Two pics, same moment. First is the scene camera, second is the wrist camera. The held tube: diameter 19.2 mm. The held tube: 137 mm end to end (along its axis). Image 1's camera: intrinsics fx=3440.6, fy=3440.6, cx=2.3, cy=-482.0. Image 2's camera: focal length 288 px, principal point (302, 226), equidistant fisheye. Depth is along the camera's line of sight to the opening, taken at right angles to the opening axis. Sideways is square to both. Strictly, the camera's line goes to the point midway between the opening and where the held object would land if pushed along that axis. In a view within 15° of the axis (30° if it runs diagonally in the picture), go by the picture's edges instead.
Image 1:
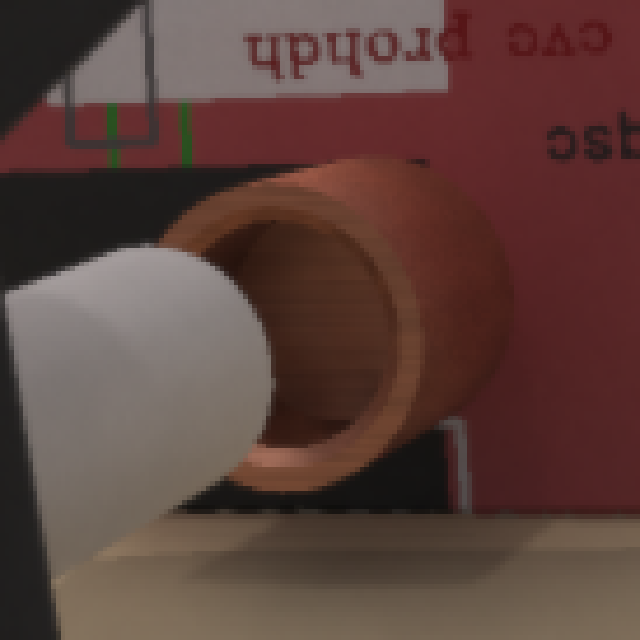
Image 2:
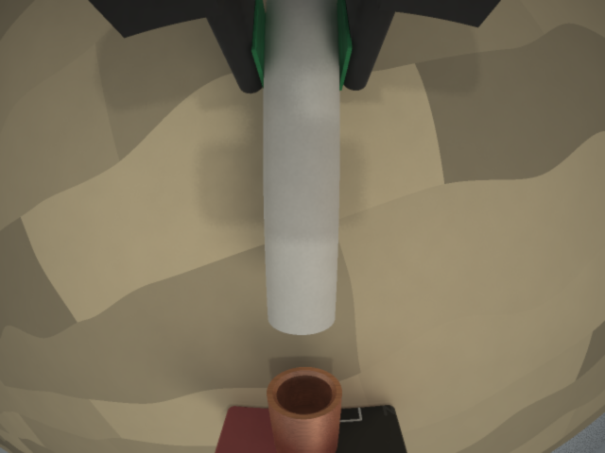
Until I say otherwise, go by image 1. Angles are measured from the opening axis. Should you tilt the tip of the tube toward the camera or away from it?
away

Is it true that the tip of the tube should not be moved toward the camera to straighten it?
Yes

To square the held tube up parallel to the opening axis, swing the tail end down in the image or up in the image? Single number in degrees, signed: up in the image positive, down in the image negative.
1.7

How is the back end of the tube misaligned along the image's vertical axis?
Tilted down

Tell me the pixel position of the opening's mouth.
(275, 336)

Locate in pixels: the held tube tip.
(155, 370)

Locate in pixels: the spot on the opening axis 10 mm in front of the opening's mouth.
(241, 350)

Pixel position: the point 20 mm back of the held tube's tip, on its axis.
(60, 416)

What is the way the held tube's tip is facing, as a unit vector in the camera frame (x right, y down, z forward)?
[0.38, 0.06, 0.92]

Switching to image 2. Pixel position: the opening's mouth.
(304, 390)

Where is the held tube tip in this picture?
(301, 316)

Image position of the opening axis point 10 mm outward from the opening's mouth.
(303, 370)

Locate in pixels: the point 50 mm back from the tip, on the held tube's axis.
(301, 134)

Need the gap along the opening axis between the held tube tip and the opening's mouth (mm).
32 mm

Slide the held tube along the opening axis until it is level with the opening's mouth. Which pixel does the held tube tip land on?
(304, 393)

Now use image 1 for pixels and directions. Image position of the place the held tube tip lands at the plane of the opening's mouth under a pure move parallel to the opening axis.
(274, 324)

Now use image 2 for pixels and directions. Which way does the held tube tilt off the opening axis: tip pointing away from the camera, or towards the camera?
Towards

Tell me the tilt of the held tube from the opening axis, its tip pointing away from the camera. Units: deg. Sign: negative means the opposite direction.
-2.3
